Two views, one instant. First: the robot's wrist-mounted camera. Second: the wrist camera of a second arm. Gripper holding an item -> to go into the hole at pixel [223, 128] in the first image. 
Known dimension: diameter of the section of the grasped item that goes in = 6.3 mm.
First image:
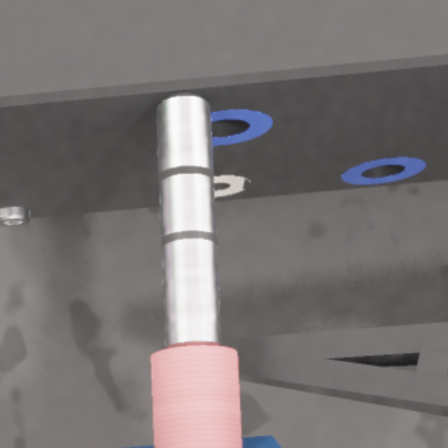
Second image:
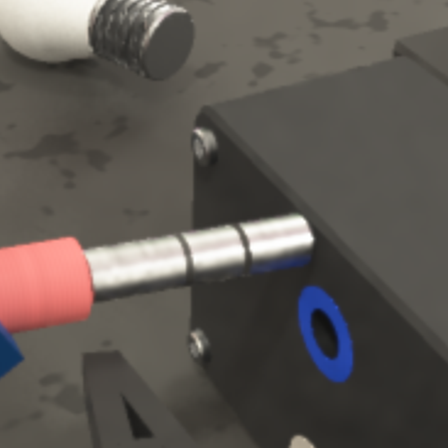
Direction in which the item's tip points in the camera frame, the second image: [0.96, -0.14, 0.25]
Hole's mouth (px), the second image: (324, 333)
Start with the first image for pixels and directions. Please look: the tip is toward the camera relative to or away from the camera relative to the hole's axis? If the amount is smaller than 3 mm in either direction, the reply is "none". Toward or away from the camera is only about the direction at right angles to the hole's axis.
Toward
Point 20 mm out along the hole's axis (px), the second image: (179, 378)
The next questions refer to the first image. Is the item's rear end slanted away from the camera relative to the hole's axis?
No
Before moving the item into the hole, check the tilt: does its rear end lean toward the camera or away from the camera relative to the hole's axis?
Toward
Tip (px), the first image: (182, 101)
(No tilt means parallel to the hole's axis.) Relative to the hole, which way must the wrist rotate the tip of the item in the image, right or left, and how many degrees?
Left, 2 degrees
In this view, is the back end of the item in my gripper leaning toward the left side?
Yes
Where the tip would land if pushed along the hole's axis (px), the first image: (182, 98)
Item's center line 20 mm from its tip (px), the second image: (155, 264)
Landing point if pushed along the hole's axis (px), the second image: (308, 237)
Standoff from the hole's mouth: 0.4 mm
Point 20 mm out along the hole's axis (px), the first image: (237, 284)
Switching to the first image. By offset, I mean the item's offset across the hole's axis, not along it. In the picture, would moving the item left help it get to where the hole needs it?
No
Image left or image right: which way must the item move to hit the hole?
Image right
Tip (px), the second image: (306, 238)
